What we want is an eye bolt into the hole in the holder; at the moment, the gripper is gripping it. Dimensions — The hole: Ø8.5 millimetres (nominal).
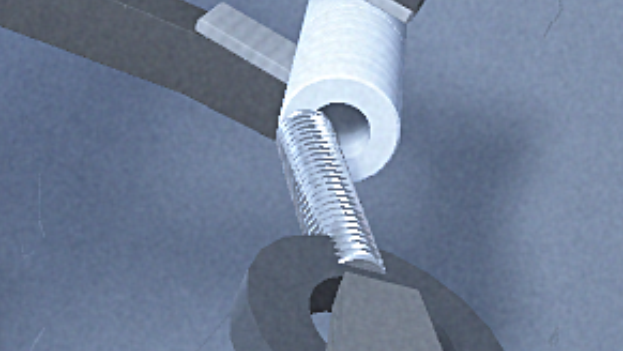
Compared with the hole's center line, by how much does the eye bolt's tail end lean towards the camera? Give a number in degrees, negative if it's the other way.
-0.7
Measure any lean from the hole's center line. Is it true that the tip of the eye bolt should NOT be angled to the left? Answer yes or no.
yes
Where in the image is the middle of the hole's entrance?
[339, 130]
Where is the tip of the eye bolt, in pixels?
[304, 133]
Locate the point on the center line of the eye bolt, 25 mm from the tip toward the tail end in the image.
[341, 250]
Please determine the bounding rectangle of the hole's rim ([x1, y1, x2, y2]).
[307, 102, 370, 159]
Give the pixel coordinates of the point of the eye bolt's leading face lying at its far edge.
[299, 158]
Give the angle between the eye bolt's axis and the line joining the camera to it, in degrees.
33.7°
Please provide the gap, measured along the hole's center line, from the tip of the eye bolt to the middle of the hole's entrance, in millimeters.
1.2 mm
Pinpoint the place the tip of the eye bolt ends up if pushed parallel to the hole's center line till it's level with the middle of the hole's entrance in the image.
[304, 129]
